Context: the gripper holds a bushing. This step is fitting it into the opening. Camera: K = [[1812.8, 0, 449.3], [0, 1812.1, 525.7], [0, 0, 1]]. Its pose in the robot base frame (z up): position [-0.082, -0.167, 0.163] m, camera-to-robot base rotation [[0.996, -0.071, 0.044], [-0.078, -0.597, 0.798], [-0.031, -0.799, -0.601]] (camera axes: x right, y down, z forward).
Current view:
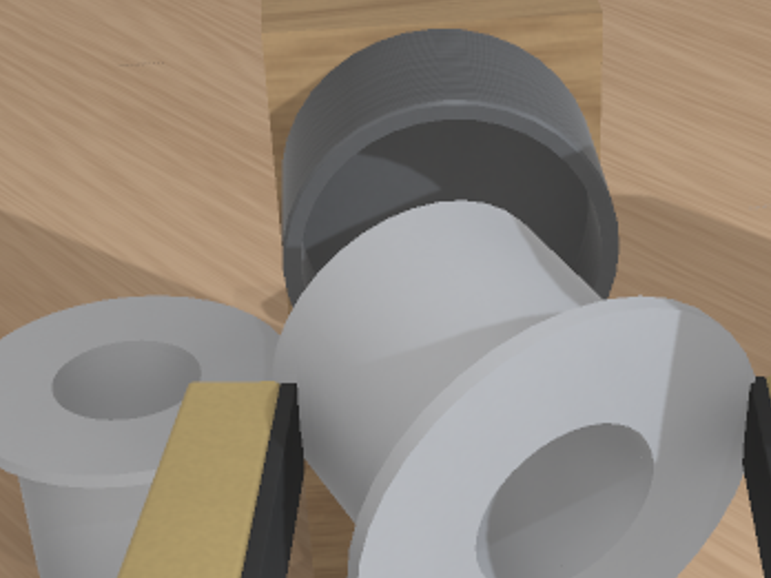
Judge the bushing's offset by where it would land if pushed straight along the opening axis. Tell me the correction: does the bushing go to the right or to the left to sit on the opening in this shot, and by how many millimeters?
To the right, 5 millimeters
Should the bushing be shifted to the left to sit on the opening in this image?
No
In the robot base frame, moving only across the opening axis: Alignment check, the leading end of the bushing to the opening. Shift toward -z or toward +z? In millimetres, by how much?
0 mm
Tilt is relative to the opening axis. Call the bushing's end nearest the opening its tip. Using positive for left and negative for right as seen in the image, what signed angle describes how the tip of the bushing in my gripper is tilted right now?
25°
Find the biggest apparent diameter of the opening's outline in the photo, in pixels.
301 px
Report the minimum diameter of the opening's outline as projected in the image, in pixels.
266 px
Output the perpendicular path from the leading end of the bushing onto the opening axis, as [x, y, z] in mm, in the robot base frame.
[5.4, 0.0, 0.3]
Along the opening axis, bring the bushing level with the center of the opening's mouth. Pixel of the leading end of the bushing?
[405, 265]
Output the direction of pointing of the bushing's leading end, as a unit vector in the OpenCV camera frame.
[-0.50, -0.61, 0.61]
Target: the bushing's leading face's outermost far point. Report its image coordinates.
[421, 455]
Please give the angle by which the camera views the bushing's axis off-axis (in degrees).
47 degrees
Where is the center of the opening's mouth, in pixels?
[452, 260]
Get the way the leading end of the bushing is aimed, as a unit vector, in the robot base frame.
[-0.43, 0.89, 0.13]
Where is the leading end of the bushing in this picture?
[414, 341]
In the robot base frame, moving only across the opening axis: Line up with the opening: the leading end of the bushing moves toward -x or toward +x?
+x
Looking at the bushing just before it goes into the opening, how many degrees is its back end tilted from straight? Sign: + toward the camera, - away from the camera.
-11°
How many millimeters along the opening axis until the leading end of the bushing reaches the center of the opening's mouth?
17 mm
